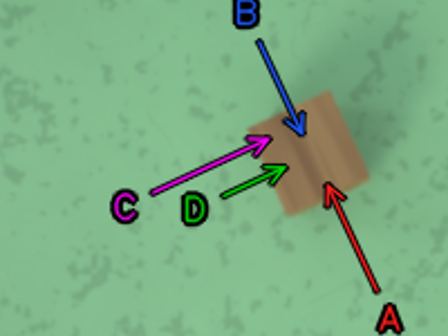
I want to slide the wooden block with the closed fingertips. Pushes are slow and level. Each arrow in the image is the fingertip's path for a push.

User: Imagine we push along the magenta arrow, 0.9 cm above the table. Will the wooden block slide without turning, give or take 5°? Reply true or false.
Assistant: false
